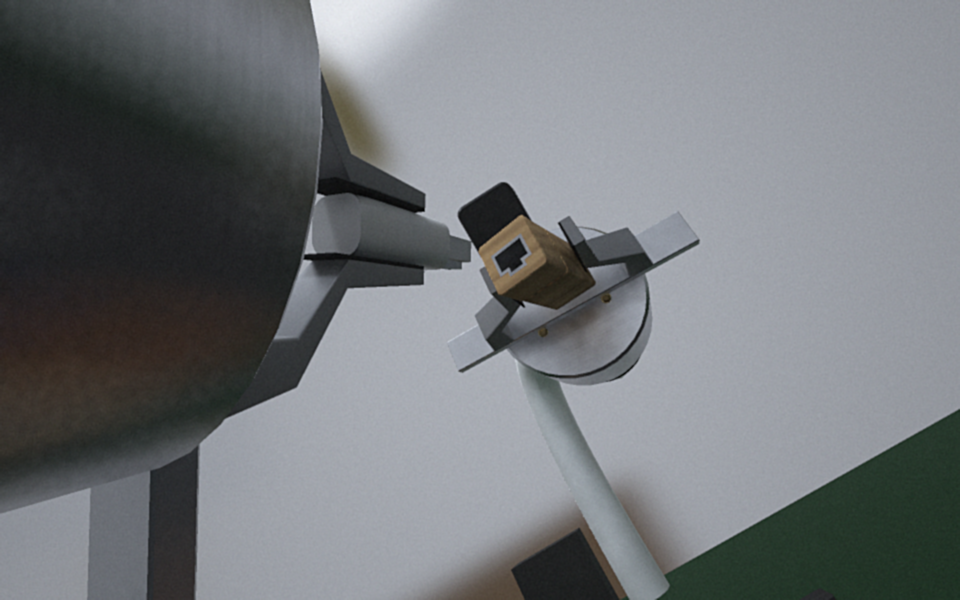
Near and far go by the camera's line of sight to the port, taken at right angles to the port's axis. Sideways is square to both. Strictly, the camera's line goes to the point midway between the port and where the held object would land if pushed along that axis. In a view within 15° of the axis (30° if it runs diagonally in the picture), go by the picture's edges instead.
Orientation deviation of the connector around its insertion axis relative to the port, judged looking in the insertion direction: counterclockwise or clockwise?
clockwise

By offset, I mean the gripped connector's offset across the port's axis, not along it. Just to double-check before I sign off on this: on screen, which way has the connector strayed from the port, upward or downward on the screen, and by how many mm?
Downward, 6 mm

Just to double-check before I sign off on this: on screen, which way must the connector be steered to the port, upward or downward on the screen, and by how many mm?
Upward, 6 mm

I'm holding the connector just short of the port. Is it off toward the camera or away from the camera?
It's off away from the camera.

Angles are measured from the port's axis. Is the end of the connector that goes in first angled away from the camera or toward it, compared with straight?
away

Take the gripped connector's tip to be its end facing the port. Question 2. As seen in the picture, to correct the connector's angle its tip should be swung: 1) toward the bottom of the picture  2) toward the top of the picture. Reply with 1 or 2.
1

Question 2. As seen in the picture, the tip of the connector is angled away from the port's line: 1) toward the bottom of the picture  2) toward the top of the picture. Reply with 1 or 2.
2

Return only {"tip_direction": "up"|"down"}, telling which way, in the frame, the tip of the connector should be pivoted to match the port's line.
{"tip_direction": "down"}
